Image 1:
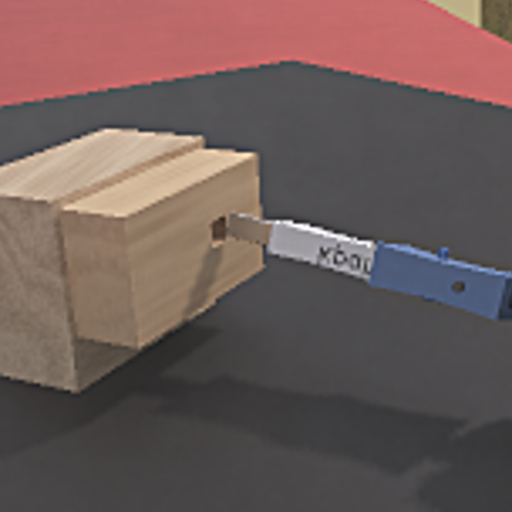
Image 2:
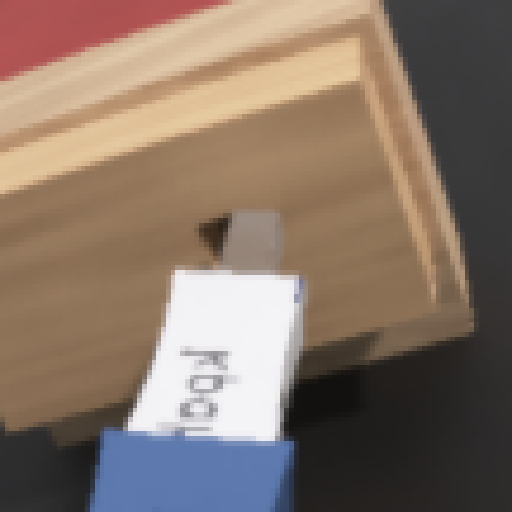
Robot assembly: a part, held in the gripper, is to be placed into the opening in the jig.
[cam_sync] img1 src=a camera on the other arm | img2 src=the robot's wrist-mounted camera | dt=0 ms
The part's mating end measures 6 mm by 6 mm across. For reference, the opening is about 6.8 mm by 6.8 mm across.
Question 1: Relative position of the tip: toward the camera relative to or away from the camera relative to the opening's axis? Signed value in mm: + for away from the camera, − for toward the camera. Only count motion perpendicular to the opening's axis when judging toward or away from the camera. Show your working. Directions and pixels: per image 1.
Image 1: tip at [233, 224], opening at [218, 231]
Image 2: tip at [257, 232], opening at [230, 241]
Let g be the gap along the axis, d the offset away from image 1's camera, and s the offset downward in image 1
s ≈ -2.3 mm
In image 1 it looks 3.5 mm out along the axis: 0.85 g + 0.52 d = 3.5
In image 2 it looks 2.9 mm across the axis (right is positive): 0.99 d + 0.15 s = 2.9
Solving: g = 2.1 mm, d = 3.3 mm
=> 3.3

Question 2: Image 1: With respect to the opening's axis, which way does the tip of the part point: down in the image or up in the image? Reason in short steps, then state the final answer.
Tip at [233, 224]
50 mm back along its center line: [402, 268]
If it were straight, that would be at [411, 247]
The difference has a component of 22.2 px down in the image
At about 4.23 px/mm, that's 22.2 / 4.23 = 5.2 mm
Its rear end leans asin(5.2 / 50) = 6° that way, so its tip points up in the image
=> up

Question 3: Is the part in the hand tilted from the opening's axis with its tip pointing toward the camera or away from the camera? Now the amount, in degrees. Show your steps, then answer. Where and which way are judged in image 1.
Tip at [233, 224]
50 mm back along its center line: [402, 268]
If it were straight, that would be at [411, 247]
The difference has a component of 4.5 px toward the camera
At about 1.55 px/mm, that's 4.5 / 1.55 = 2.9 mm
Its rear end leans asin(2.9 / 50) = 3° that way, so its tip points away from the camera
=> 3° away

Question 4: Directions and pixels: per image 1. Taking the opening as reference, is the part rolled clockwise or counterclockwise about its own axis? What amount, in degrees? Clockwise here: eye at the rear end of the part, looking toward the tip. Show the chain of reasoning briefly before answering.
Across its tip, its midline runs from [231, 235] to [235, 212]
Matched to the opening, that would run from [233, 235] to [233, 213]
So it's rolled about 20° clockwise
=> 20° clockwise

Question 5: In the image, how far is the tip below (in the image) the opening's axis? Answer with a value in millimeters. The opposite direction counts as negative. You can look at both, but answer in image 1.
-2.3

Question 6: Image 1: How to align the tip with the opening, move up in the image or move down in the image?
down
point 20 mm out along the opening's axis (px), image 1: [286, 240]
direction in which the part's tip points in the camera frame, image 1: [-0.84, -0.28, 0.47]
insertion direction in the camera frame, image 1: [-0.89, -0.17, 0.43]
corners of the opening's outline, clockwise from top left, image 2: [195, 225], [247, 209], [266, 257], [214, 273]
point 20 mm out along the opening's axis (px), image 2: [217, 316]
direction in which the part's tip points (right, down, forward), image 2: [0.13, -0.55, 0.82]
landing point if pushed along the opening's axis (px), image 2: [258, 225]
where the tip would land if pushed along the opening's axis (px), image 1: [226, 223]

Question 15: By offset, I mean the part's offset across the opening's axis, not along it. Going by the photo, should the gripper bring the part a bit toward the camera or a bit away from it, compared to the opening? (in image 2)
A bit away from the camera, 2.8 mm.
